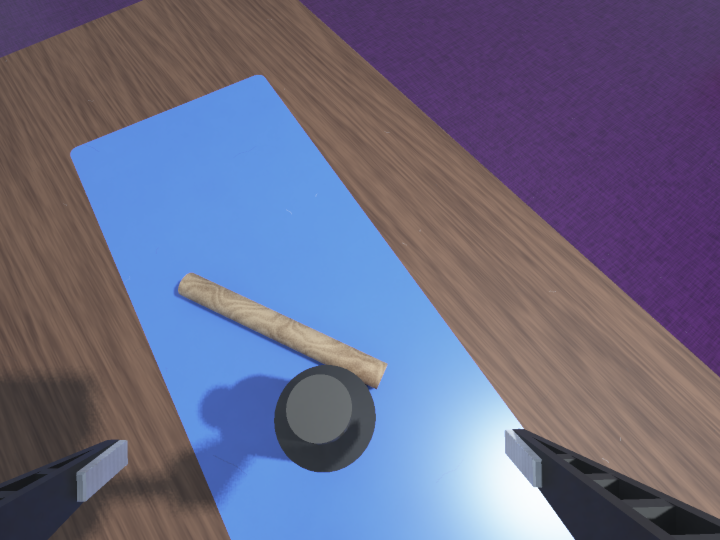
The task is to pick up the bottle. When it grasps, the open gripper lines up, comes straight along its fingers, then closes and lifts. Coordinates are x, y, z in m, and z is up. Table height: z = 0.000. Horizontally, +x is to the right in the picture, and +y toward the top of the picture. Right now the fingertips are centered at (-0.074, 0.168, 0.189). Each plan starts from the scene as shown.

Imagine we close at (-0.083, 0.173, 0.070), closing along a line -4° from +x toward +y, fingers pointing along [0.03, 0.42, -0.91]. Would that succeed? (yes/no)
yes

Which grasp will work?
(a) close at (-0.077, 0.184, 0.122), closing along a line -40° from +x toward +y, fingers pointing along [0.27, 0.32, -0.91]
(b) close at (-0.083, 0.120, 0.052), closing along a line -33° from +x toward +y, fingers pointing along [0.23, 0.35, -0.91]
(a)

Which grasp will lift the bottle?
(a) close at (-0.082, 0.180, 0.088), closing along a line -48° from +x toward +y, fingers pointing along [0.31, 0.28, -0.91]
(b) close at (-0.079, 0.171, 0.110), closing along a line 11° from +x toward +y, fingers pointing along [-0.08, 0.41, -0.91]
(a)

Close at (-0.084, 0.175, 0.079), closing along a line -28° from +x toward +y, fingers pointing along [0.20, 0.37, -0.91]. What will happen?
It's held firmly, and lifts cleanly.

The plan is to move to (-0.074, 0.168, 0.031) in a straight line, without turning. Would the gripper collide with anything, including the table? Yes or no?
No

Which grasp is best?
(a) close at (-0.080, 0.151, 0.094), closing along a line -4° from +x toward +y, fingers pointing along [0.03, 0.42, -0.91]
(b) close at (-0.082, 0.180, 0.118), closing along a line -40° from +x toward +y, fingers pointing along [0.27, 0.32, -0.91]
(b)

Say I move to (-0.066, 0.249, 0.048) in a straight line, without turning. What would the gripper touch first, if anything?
The bottle

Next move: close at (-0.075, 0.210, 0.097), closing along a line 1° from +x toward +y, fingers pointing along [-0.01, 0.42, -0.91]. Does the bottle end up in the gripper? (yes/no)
yes
